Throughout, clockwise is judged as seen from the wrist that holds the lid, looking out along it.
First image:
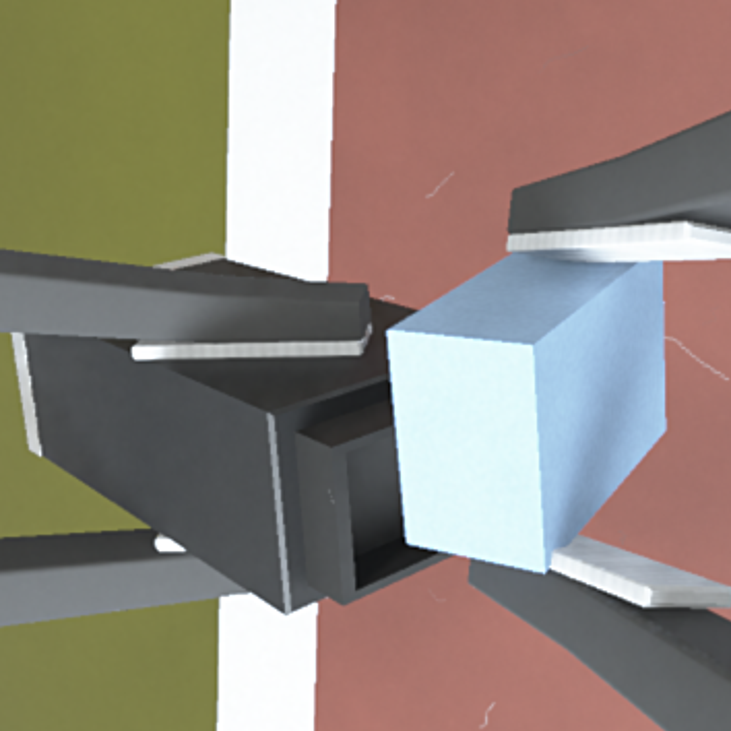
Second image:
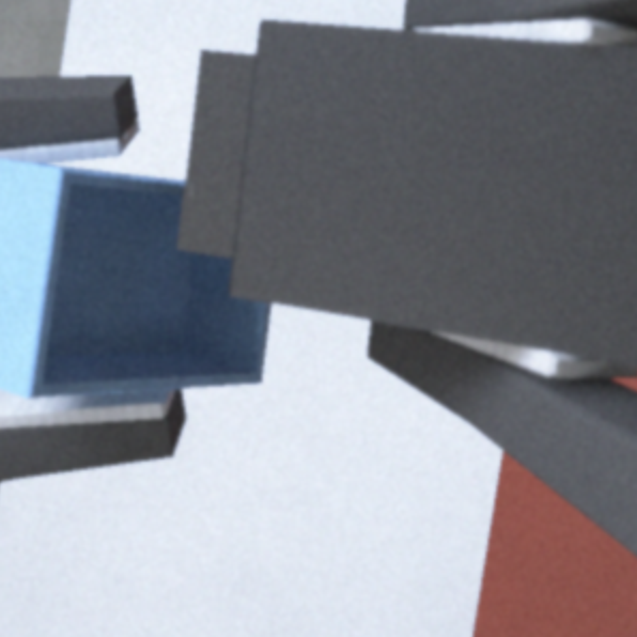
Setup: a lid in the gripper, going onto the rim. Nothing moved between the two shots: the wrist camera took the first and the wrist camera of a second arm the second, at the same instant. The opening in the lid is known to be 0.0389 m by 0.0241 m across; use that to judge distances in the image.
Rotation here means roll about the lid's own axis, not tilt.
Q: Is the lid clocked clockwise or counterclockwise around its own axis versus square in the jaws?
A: Counterclockwise
